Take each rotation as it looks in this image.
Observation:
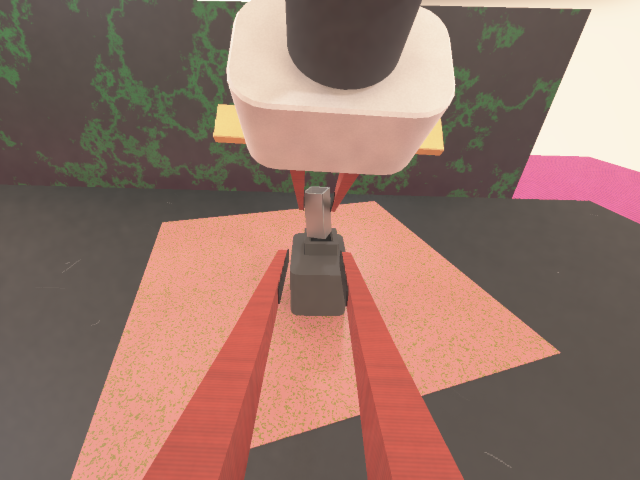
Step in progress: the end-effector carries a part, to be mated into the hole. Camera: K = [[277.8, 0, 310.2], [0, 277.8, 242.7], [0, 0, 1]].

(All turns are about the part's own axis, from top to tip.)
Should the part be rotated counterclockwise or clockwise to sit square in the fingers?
counterclockwise
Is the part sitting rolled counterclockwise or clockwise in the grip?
clockwise
